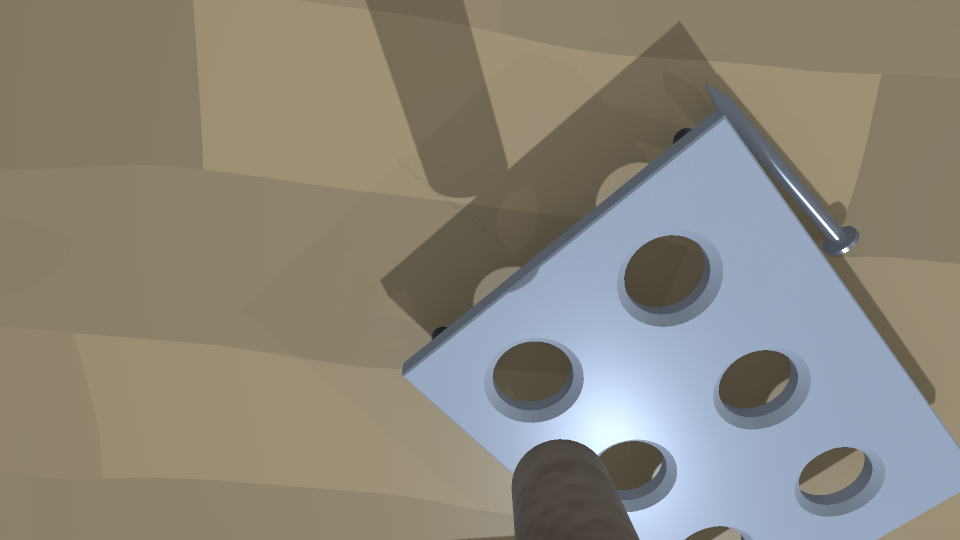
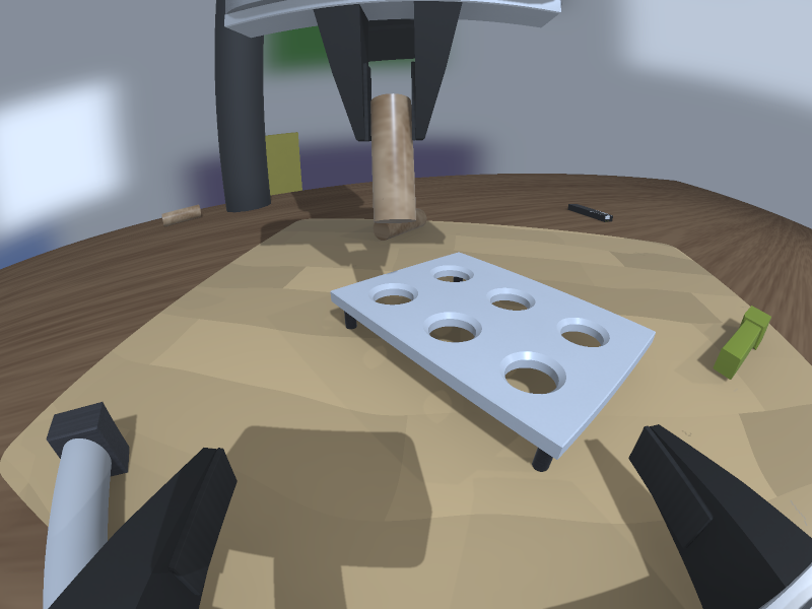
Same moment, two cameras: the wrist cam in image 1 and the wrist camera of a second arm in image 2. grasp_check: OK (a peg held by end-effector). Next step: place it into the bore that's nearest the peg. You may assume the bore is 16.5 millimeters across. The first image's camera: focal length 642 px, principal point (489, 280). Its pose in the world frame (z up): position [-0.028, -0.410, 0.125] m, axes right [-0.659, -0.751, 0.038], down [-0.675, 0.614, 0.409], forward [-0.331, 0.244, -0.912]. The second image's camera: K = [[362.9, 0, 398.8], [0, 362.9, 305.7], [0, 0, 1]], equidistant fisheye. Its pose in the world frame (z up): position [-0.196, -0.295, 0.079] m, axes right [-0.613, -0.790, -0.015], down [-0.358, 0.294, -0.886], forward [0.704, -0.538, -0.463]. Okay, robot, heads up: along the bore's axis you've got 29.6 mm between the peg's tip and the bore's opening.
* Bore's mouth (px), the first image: (533, 381)
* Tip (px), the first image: (560, 487)
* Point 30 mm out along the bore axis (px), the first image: (553, 486)
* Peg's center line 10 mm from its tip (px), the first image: (567, 515)
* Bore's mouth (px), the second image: (393, 293)
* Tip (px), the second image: (394, 221)
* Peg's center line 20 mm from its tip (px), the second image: (393, 168)
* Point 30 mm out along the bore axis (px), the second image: (391, 219)
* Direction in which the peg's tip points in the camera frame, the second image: [0.04, 0.99, 0.13]
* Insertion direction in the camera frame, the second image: [0.01, 0.89, 0.46]
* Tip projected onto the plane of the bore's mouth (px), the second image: (396, 293)
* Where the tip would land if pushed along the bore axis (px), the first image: (540, 383)
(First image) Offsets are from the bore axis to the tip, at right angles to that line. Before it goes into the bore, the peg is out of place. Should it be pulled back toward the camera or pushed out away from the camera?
Pulled back
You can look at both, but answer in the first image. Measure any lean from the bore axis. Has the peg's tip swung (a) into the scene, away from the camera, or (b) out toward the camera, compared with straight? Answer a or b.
a
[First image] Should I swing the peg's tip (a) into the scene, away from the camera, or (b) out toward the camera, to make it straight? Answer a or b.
b
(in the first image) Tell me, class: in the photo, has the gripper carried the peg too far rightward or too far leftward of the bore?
It has carried it too far rightward.
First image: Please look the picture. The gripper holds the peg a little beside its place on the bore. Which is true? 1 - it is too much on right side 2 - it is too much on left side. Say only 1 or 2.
1
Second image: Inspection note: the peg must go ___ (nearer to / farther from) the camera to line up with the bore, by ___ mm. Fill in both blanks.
Farther from, 1 mm
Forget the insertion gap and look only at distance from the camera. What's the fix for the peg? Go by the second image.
Move it away from the camera.
